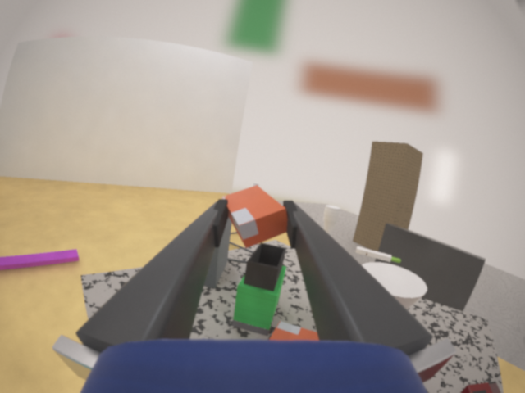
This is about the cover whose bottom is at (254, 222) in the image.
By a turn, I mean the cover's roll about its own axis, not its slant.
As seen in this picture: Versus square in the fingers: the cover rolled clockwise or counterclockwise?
Counterclockwise
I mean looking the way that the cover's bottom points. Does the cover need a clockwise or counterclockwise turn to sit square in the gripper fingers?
Clockwise
